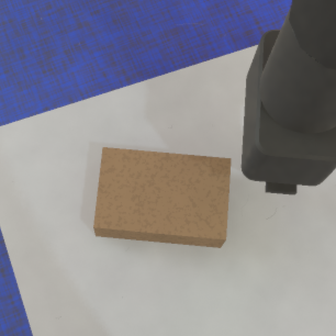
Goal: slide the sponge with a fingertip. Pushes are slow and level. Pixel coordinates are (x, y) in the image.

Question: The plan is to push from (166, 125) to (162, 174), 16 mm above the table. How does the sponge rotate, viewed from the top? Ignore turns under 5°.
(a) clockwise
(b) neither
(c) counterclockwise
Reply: b
